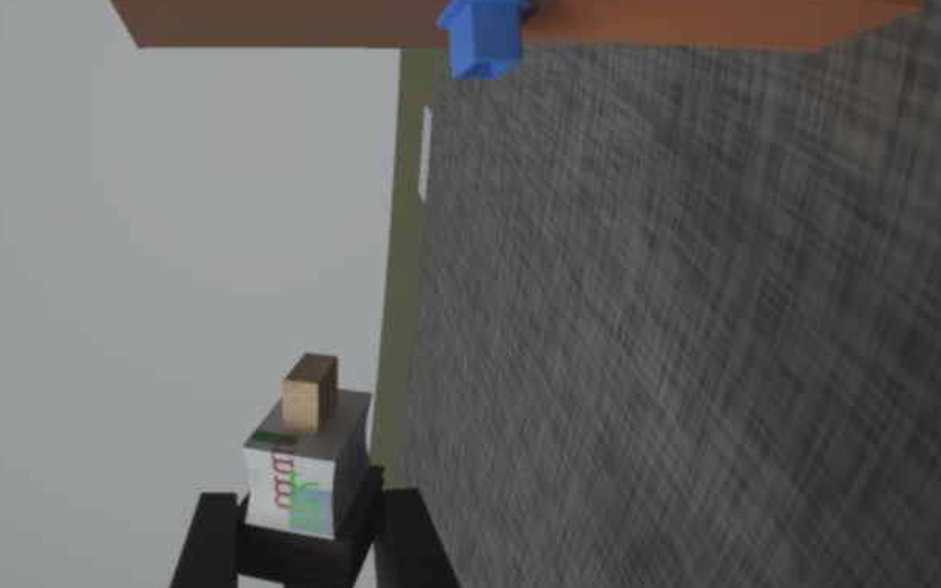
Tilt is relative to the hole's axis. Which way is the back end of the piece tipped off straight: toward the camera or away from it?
The back end is tipped away from the camera.
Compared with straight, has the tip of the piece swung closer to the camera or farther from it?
closer
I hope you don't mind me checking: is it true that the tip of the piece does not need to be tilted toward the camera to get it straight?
Yes
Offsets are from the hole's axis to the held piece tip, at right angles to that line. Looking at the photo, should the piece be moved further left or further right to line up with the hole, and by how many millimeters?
Further right, 28 mm
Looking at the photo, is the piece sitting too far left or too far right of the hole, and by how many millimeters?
Too far left, 28 mm
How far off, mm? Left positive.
28 mm
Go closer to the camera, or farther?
Farther.
